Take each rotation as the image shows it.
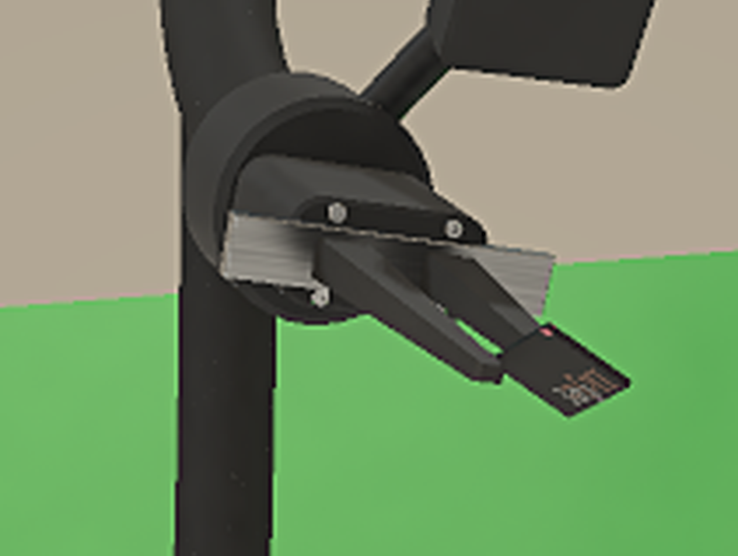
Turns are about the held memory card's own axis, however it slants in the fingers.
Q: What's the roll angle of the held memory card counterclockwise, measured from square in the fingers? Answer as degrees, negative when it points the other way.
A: -29
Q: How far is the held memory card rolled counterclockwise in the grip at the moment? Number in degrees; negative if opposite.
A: -29
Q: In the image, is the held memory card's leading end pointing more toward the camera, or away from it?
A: toward
